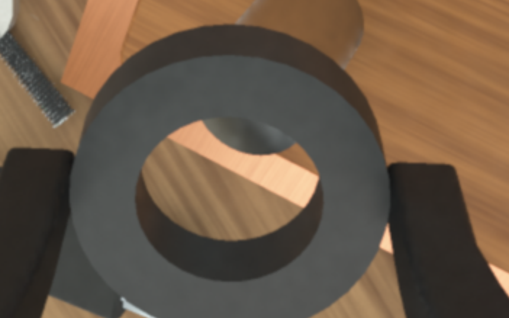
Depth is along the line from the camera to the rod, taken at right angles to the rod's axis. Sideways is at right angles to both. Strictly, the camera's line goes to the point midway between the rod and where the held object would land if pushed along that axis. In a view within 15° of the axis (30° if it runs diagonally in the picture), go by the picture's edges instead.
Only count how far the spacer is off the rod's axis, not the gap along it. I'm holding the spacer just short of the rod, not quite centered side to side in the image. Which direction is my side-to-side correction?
Leftward.
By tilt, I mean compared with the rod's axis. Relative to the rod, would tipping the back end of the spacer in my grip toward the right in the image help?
No
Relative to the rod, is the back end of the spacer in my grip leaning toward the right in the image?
Yes
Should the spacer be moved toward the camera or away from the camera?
toward the camera
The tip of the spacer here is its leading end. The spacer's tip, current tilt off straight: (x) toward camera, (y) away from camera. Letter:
y
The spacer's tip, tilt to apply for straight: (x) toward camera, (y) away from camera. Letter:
x
